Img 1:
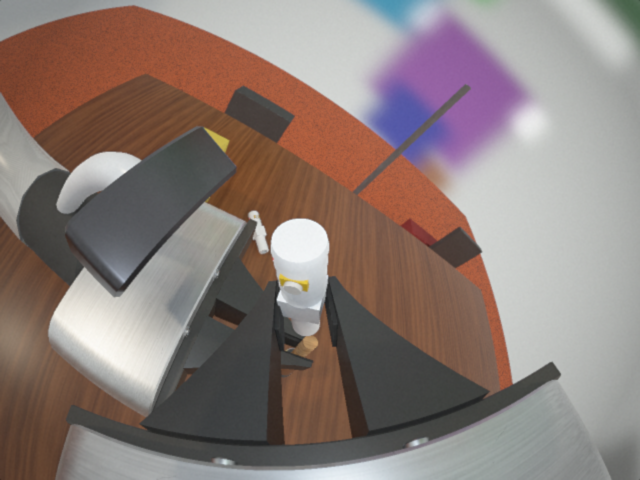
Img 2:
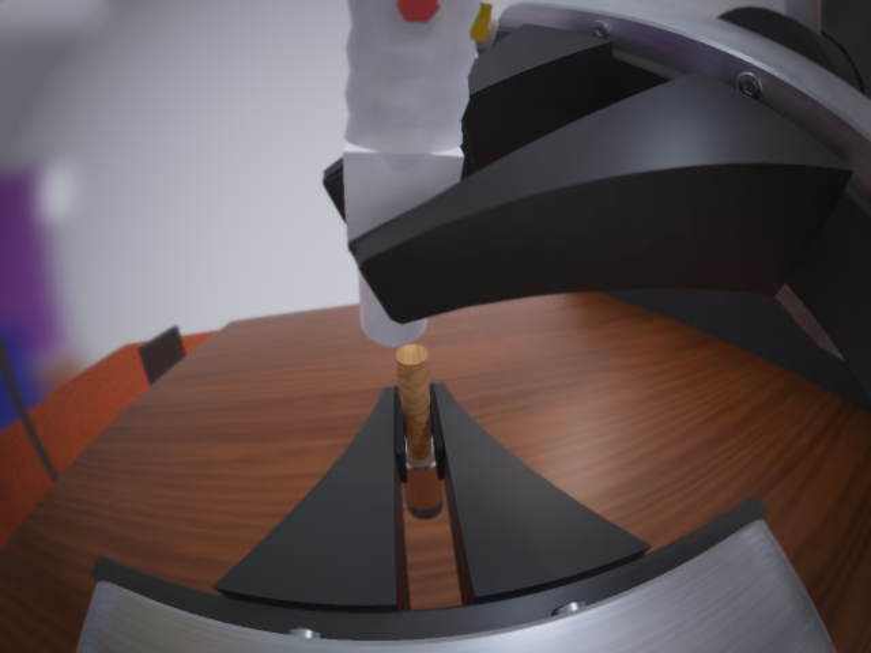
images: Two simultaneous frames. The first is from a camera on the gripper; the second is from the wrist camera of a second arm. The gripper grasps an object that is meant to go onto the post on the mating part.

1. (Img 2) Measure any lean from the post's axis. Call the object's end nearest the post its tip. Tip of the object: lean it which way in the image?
Right
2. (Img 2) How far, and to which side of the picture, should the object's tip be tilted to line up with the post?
5° to the right
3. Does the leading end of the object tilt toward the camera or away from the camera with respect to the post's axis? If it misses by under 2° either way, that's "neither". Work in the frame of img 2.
away
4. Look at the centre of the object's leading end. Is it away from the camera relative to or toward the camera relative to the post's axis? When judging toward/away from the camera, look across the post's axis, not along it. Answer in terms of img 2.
toward
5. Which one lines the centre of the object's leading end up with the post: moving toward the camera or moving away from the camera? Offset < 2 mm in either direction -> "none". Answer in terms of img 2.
away
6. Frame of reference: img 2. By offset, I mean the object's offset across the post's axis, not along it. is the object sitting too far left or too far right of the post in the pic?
too far left
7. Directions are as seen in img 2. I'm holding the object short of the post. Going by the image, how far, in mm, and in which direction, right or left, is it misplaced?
3.0 mm, left
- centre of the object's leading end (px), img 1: (306, 323)
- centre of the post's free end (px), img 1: (310, 342)
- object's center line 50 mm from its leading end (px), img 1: (300, 258)
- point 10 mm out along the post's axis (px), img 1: (317, 336)
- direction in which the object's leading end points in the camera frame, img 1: [-0.02, 0.62, 0.78]
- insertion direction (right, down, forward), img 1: [-0.31, 0.62, 0.72]
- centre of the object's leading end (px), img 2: (393, 321)
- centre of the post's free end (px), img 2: (411, 354)
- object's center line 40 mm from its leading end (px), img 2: (407, 86)
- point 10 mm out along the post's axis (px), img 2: (408, 315)
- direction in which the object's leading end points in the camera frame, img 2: [-0.11, 0.65, 0.75]
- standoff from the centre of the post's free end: 0.0130 m
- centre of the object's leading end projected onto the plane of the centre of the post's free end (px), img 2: (399, 375)
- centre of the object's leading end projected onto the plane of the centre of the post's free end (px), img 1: (298, 332)
